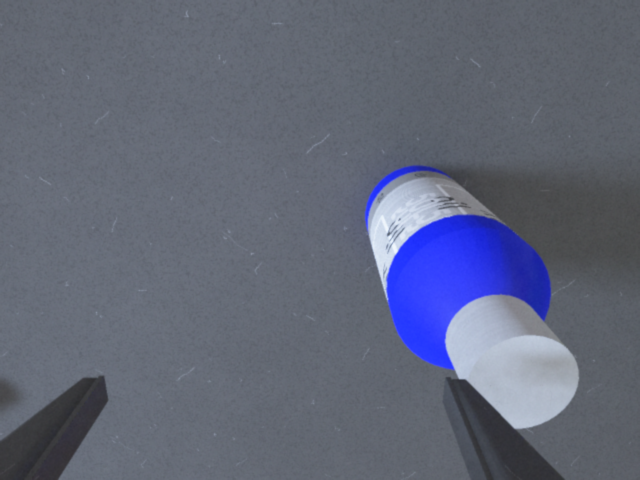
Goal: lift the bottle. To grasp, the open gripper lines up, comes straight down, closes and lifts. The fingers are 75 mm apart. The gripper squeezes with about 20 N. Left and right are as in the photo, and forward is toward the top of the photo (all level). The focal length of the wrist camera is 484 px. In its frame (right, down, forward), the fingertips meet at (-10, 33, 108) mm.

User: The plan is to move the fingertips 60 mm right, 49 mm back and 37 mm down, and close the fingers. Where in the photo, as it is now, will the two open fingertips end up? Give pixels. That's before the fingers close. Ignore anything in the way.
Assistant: (359, 444) and (587, 445)

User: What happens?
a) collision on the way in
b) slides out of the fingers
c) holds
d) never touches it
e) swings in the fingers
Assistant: d
